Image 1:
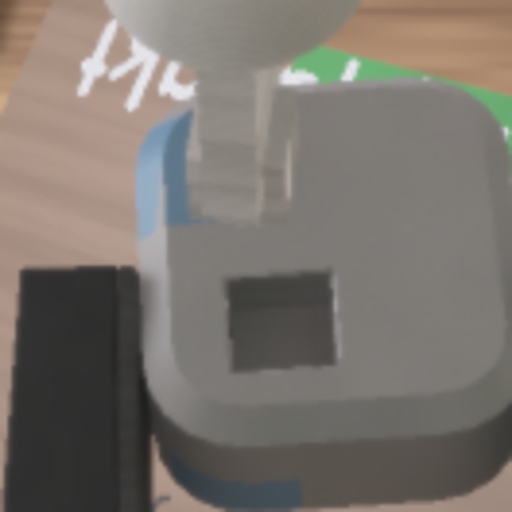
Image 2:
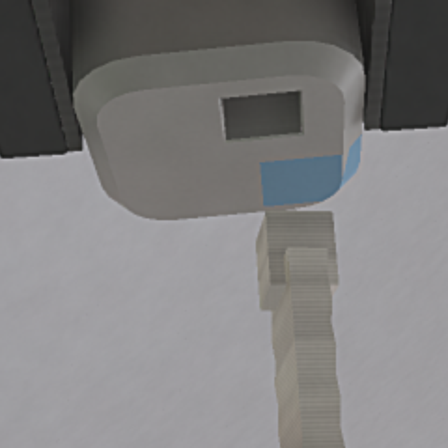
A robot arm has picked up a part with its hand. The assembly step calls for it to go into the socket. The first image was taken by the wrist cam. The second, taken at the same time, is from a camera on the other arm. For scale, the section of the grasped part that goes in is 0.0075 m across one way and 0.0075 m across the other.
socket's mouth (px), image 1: (281, 320)
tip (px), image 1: (244, 186)
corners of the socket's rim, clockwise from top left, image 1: (226, 277), (331, 270), (339, 364), (231, 371)
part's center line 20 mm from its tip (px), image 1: (239, 38)
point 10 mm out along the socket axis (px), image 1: (279, 261)
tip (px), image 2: (293, 224)
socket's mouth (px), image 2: (262, 117)
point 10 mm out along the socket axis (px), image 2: (270, 198)
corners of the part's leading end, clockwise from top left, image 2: (265, 209), (332, 209), (319, 239), (255, 238)
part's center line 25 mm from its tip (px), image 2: (309, 438)
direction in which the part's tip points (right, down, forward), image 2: [-0.06, -0.96, 0.28]
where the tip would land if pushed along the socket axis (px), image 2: (285, 149)
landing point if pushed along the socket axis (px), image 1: (247, 245)

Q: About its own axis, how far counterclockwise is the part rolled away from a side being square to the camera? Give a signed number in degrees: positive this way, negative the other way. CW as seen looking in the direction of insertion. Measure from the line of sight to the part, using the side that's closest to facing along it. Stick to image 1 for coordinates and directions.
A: -9

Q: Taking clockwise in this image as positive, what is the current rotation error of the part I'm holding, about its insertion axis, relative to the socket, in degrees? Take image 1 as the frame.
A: +11°

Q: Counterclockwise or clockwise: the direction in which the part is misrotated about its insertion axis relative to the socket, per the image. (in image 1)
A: clockwise

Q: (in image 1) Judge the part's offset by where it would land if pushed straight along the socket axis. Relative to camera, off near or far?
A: Far

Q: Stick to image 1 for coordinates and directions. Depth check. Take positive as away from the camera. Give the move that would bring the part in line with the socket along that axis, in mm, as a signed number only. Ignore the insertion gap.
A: -7

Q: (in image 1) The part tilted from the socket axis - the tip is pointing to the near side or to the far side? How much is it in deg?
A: near side, 2°

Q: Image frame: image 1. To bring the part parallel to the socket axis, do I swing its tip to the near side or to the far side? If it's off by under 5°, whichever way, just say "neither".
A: neither

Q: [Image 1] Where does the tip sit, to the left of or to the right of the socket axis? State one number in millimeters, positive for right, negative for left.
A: -2

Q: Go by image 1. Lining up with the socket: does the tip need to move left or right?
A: right

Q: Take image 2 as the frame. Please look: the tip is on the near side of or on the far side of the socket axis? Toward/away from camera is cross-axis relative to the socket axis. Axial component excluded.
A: far side

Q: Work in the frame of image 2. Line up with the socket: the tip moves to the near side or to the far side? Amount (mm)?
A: near side, 7 mm
